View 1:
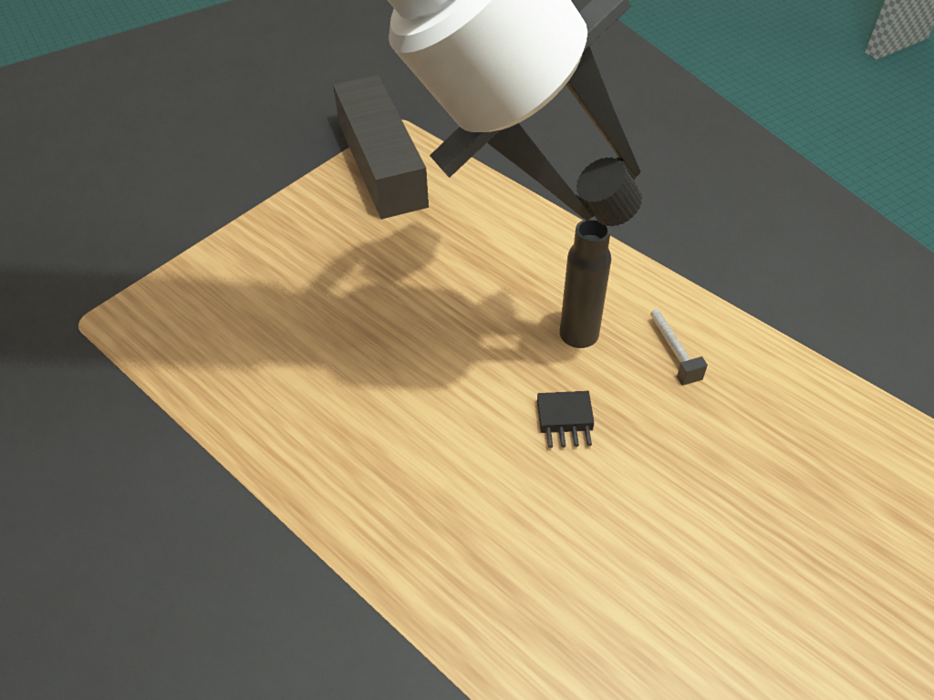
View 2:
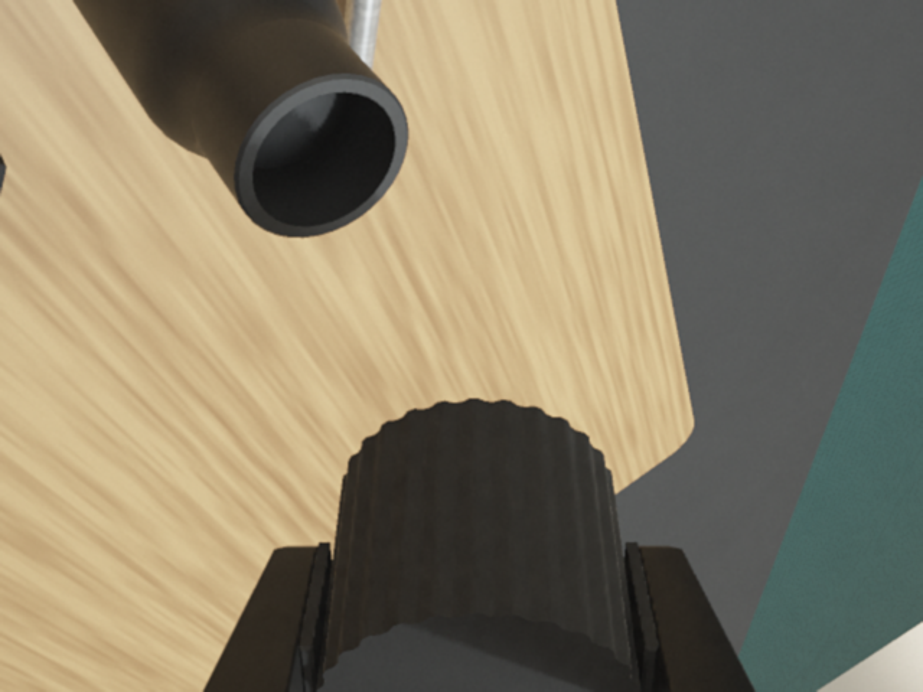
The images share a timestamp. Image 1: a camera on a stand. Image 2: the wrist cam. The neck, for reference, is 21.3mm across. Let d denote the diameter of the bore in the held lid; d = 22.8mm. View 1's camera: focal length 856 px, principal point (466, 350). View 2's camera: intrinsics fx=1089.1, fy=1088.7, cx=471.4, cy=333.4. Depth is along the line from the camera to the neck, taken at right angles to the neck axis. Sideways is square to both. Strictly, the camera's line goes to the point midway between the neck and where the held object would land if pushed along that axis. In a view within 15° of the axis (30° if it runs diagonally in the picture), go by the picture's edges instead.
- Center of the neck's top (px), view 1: (593, 229)
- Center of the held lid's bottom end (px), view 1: (618, 204)
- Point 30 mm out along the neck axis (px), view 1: (598, 191)
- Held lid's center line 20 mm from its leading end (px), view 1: (603, 184)
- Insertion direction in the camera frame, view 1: [0.02, 0.63, 0.77]
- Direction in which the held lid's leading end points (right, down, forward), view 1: [0.51, 0.42, 0.75]
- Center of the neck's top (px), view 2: (326, 162)
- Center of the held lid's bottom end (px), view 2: (477, 496)
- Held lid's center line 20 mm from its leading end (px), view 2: (478, 664)
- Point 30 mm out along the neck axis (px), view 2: (463, 332)
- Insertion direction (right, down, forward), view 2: [-0.51, -0.63, 0.58]
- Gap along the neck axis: 35.1 mm
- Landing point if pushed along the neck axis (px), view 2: (331, 291)
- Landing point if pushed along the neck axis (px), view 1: (610, 250)
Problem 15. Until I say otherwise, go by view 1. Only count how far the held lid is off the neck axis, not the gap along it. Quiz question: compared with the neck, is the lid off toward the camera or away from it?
Toward it
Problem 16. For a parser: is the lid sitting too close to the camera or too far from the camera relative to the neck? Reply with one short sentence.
It is too close to the camera.
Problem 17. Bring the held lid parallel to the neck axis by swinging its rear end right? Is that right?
Yes
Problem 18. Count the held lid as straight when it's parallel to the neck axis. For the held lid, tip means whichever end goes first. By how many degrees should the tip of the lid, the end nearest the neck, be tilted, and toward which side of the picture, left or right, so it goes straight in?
27° to the left
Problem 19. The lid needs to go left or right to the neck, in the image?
Left
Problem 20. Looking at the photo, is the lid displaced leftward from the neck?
No
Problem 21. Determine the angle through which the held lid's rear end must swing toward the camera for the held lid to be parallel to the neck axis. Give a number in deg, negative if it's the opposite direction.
-16
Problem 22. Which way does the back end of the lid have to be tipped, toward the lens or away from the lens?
Away from the lens
